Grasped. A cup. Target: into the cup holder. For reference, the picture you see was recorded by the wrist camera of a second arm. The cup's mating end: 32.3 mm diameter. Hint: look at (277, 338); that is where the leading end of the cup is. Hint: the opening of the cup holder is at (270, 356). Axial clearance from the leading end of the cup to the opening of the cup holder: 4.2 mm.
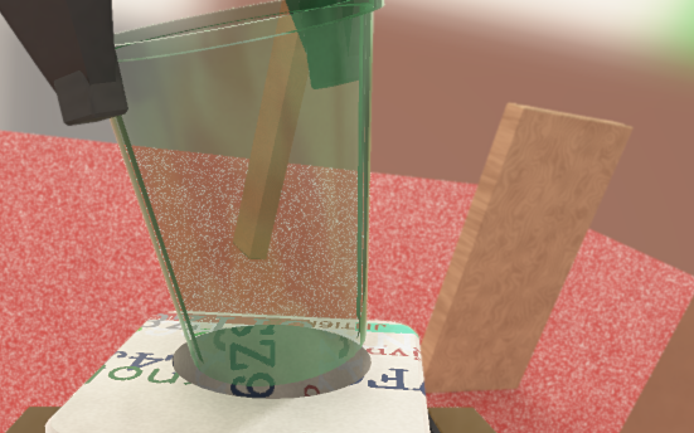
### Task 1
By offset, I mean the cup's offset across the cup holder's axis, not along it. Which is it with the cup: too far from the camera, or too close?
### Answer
Too close to the camera, 2 mm.
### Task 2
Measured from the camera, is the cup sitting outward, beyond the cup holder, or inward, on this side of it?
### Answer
Inward
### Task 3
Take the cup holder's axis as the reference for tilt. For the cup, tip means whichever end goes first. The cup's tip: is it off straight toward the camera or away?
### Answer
Away, by 8°.
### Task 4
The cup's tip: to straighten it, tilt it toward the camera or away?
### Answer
Toward, by 8°.
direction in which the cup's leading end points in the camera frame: [0.17, 0.86, 0.48]
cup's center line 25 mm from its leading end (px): (257, 208)
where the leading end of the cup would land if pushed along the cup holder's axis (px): (277, 360)
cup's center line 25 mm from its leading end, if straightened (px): (279, 201)
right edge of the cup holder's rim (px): (370, 357)
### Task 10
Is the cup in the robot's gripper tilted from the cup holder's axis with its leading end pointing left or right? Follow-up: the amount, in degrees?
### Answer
8° right
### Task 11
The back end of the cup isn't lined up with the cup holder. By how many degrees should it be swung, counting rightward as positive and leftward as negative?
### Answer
+8°
